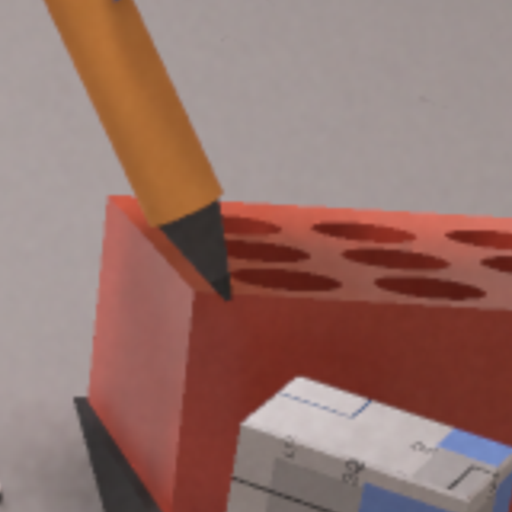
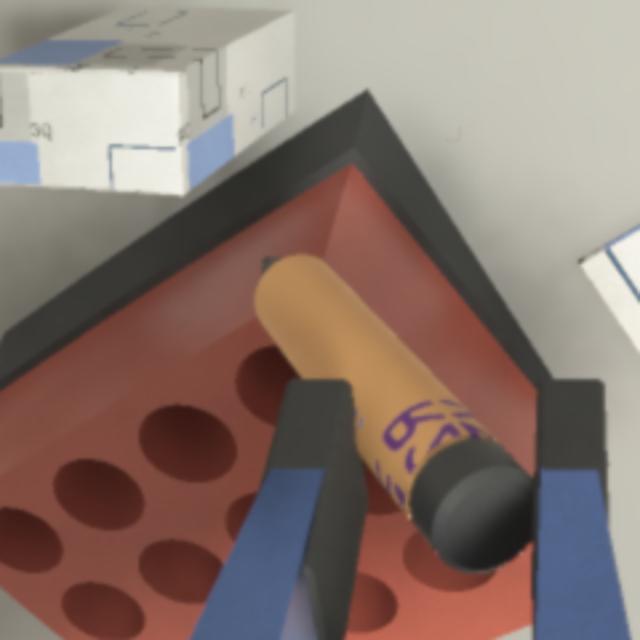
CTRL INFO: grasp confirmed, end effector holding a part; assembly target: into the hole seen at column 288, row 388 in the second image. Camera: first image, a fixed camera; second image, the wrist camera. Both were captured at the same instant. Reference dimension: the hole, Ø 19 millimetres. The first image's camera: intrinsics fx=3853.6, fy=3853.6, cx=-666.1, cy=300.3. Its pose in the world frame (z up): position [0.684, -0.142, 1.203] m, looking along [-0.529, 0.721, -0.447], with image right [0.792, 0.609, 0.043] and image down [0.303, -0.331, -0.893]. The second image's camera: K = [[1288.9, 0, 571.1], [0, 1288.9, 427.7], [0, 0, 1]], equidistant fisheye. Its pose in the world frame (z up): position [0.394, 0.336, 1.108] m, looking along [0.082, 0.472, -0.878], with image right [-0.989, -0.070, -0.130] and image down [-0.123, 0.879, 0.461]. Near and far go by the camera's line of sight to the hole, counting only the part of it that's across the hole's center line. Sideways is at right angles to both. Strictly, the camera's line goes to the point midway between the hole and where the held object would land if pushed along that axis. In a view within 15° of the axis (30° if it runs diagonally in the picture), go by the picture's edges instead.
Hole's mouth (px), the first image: x=285, y=279
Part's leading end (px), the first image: x=229, y=300
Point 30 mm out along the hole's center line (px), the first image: x=304, y=107
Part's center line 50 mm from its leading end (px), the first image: x=101, y=29
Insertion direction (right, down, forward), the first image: [-0.05, 0.98, 0.21]
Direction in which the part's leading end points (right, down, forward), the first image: [0.44, 0.90, 0.06]
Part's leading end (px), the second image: x=266, y=260
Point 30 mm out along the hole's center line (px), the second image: x=256, y=506
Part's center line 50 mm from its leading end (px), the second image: x=372, y=386
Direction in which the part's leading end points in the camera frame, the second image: [-0.47, -0.43, 0.77]
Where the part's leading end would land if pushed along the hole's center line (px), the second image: x=267, y=258
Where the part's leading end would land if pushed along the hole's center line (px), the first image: x=228, y=302
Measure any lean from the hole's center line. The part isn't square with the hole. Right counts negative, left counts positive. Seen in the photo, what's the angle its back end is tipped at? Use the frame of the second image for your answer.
-22.4°
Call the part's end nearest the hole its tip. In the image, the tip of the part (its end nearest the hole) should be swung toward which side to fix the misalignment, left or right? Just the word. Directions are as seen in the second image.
right
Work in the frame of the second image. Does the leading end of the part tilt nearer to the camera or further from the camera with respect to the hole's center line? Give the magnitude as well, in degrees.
Further, 20.5 deg
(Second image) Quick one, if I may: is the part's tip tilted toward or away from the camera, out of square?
Away
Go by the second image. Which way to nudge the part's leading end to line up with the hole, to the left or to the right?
Right
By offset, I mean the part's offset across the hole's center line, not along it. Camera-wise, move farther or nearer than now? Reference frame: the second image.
Farther
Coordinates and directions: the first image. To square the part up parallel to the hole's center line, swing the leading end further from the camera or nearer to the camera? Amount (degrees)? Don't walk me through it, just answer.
Further, 0.4 deg
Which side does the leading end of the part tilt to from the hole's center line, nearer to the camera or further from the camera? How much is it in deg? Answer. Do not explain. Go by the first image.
Nearer, 0.4 deg
